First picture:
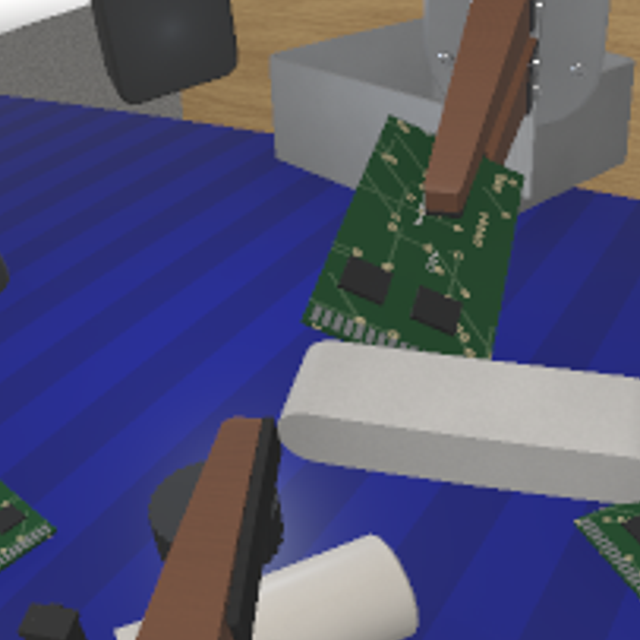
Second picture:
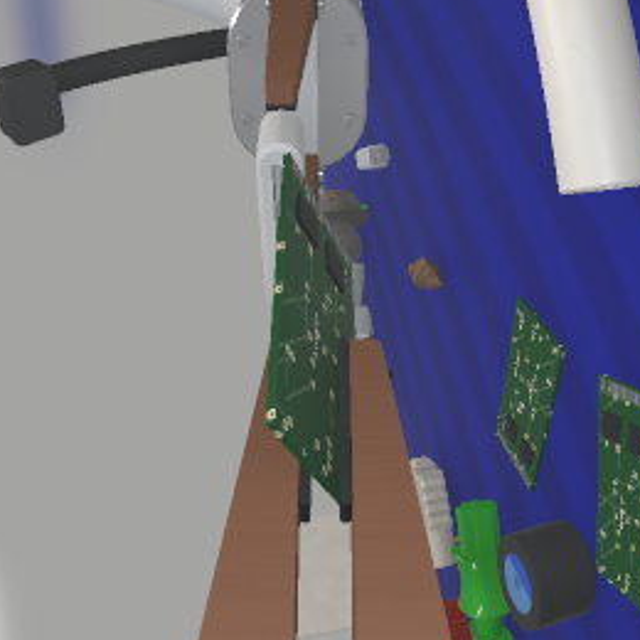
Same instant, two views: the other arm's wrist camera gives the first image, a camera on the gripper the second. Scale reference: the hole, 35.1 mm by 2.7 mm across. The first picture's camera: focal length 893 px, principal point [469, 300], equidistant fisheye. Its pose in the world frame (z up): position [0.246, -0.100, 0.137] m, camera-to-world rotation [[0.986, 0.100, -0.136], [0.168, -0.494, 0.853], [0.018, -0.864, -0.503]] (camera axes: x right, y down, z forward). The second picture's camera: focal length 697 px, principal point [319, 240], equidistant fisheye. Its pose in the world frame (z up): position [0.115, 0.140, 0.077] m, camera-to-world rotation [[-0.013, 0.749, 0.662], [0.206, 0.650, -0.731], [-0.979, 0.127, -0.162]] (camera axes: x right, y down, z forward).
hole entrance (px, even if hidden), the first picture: [450, 373]
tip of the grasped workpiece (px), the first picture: [392, 359]
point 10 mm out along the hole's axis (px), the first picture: [462, 328]
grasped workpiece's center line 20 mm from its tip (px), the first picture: [415, 283]
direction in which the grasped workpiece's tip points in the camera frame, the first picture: [-0.15, 0.66, -0.73]
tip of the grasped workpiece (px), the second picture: [319, 211]
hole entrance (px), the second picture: [280, 223]
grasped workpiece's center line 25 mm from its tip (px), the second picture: [319, 289]
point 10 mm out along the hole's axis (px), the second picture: [278, 250]
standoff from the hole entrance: 10.3 mm
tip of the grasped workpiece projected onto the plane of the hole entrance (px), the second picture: [319, 183]
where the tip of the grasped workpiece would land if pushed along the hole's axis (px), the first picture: [378, 404]
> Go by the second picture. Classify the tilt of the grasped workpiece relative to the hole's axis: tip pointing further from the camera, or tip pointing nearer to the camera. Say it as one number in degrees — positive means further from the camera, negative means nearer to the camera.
1
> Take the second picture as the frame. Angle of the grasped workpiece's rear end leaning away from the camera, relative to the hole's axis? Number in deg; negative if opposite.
-1
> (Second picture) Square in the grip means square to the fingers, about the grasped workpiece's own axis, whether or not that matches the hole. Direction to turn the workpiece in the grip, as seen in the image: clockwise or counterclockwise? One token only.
clockwise
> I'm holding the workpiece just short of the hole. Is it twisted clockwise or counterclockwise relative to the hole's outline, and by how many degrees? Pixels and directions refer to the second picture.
Counterclockwise, 24 degrees.
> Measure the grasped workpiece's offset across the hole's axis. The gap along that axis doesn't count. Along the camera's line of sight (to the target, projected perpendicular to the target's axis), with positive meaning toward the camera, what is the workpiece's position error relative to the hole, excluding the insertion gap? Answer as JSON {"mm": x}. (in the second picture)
{"mm": 12.7}
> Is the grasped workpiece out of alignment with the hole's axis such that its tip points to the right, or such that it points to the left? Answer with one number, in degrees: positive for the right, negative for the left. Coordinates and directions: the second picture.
0
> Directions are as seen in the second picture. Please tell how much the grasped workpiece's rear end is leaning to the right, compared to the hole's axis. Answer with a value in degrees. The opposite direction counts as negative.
0
